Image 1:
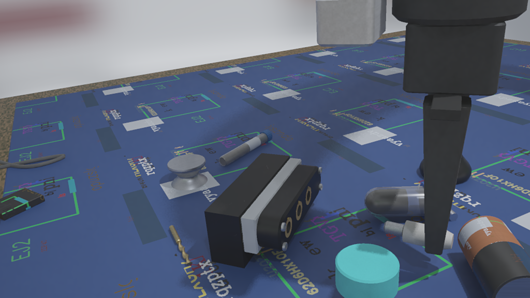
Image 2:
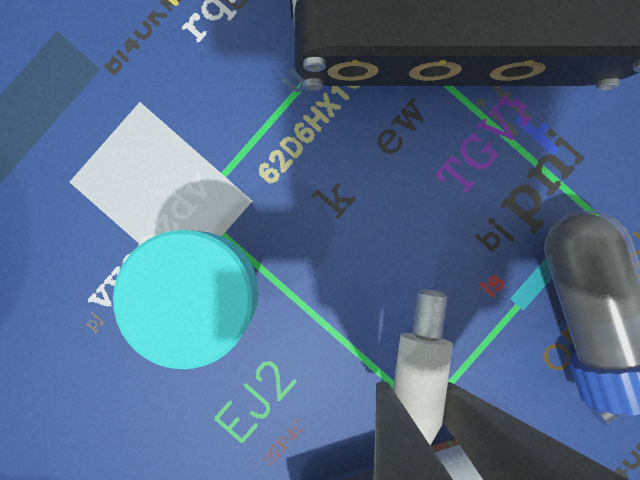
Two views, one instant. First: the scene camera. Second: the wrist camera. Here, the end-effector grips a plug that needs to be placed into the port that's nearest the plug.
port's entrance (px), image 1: (299, 210)
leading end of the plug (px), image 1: (384, 226)
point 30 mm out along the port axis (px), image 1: (338, 216)
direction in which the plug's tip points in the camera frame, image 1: [-0.86, -0.13, 0.49]
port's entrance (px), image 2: (434, 71)
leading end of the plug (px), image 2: (433, 290)
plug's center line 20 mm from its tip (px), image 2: (423, 359)
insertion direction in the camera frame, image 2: [0.00, -1.00, 0.00]
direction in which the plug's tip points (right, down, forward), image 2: [0.14, -0.99, 0.01]
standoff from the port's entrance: 62 mm
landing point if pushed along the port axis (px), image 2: (433, 74)
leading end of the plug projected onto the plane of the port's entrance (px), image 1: (299, 213)

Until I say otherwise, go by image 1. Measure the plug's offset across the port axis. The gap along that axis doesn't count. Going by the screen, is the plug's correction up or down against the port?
The correction is up on the screen.

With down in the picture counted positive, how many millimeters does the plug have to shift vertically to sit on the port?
-2 mm

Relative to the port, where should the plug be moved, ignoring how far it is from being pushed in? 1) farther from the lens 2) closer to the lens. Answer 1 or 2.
2

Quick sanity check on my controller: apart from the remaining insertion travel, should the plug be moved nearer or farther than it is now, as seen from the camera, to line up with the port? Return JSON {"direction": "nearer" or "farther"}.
{"direction": "nearer"}

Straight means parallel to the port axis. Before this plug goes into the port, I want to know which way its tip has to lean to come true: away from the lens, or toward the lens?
Toward the lens
